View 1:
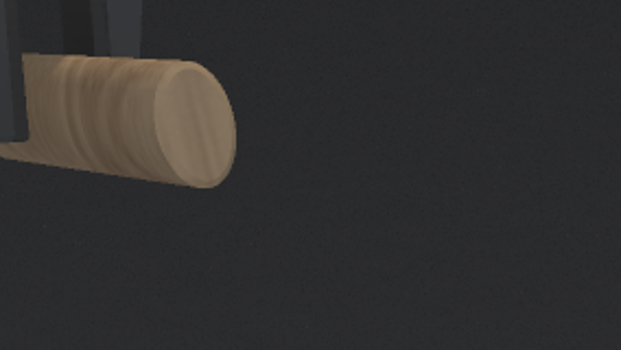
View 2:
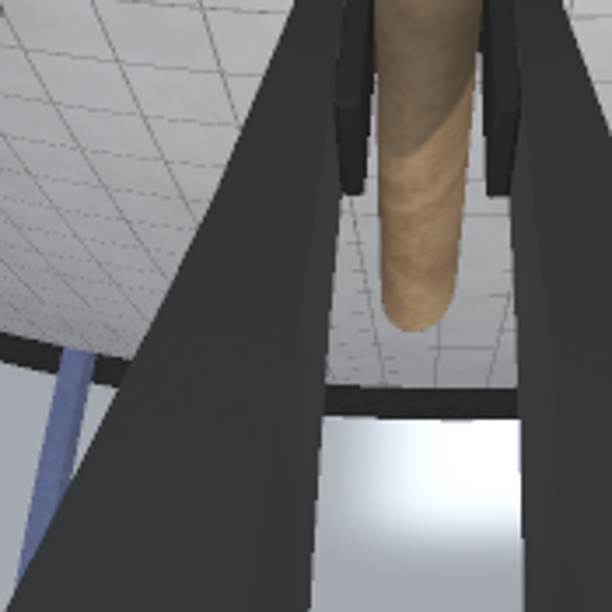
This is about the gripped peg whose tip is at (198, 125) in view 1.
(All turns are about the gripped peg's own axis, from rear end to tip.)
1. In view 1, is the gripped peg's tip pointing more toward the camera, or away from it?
toward

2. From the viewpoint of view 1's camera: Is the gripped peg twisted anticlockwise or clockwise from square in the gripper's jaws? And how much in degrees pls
10° anticlockwise

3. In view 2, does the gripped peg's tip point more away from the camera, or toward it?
away
